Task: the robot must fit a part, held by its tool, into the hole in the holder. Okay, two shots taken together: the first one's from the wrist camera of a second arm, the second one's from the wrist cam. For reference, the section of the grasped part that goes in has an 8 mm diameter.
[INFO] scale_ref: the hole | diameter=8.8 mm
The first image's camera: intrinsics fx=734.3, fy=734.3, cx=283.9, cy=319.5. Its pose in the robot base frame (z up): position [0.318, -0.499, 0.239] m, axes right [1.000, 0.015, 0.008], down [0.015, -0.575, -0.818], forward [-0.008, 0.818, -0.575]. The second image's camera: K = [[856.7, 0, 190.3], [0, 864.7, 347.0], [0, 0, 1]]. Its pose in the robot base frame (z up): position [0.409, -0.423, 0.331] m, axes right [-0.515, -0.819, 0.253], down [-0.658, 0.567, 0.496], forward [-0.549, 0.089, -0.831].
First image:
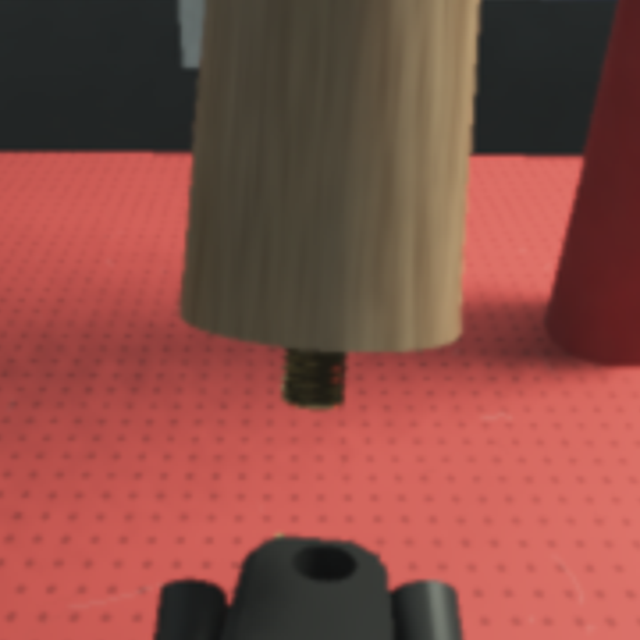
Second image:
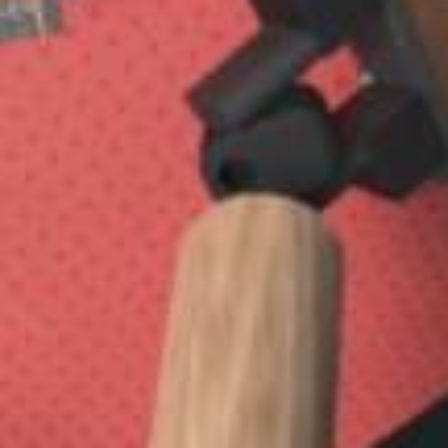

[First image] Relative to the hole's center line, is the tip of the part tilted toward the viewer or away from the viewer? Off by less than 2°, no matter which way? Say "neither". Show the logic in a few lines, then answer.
If it were straight, the part would be seen about 69° from end-on
It's seen about 73° from end-on
Its back end leans 73 - 69 = 4° away from the viewer, so its tip points toward the viewer
=> Toward

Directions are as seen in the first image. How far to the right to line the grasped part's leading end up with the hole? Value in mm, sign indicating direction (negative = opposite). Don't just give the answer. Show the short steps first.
Tip at (312, 400), hole at (324, 562)
Gap along the axis ≈ 25.4 mm
Pushed straight in, it lands at (303, 584)
Its miss has a component of 19.7 px to the left
Scale that way ≈ 7.55 px/mm
Offset = 19.7 / 7.55 = 2.6 mm
=> 2.6

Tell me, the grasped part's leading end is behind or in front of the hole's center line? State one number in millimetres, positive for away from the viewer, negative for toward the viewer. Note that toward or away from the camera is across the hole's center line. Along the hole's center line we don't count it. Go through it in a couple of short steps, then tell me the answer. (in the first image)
The first image: tip at (312, 400), hole at (324, 562)
The second image: tip at (264, 238), hole at (237, 176)
Let g be the gap along the axis, d the offset away from the first image's camera, and s the offset to the right in the first image
s ≈ -2.6 mm
In the first image it looks 18.4 mm out along the axis: 0.84 g + 0.54 d + 0.01 s = 18.4
In the second image it looks 5.9 mm across the axis (right is positive): -0.89 d - 0.46 s = 5.9
Solving: g = 25.3 mm, d = -5.3 mm
=> -5.3
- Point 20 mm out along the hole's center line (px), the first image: (332, 426)
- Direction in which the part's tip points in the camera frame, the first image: [-0.06, 0.98, 0.19]
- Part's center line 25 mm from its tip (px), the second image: (255, 316)
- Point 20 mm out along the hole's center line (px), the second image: (235, 224)
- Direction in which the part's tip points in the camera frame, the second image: [0.12, -0.65, 0.75]
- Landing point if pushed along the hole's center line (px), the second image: (263, 176)
